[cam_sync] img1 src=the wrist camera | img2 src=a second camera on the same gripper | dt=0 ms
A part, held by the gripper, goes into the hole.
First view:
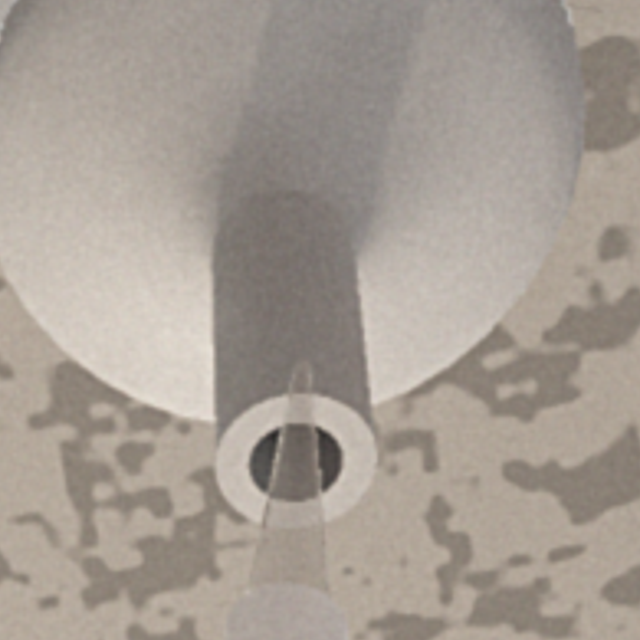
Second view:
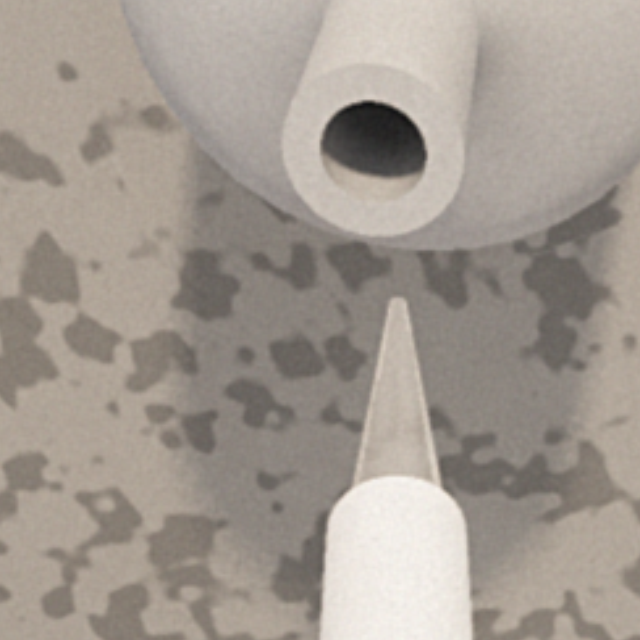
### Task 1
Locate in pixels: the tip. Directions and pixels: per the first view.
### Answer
[302, 368]
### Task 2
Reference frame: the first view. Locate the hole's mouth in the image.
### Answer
[295, 463]
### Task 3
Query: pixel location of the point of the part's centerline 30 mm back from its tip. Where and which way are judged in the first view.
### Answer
[288, 597]
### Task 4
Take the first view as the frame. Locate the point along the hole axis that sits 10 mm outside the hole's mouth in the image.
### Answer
[300, 533]
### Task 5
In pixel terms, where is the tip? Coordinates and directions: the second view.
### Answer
[397, 304]
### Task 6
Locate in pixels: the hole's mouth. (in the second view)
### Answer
[373, 152]
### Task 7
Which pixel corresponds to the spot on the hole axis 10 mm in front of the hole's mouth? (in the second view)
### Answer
[361, 201]
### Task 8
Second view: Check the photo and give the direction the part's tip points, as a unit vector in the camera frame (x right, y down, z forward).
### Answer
[-0.14, -0.56, 0.82]
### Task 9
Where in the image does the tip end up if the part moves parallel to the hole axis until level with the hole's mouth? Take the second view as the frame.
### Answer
[400, 287]
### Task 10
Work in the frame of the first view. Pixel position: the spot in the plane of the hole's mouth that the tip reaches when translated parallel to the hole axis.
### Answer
[300, 346]
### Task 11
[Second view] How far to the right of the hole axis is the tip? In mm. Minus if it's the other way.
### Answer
4.3
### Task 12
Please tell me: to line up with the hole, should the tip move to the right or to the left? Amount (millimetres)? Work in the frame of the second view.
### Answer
left, 4.3 mm
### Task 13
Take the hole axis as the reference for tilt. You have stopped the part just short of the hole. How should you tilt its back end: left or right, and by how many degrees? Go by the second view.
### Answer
Left, 4°
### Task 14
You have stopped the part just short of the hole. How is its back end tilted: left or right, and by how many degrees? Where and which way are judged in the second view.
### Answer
Right, 4°
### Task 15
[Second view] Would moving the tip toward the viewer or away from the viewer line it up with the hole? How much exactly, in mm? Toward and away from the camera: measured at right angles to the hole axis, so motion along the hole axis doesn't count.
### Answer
toward, 11.0 mm
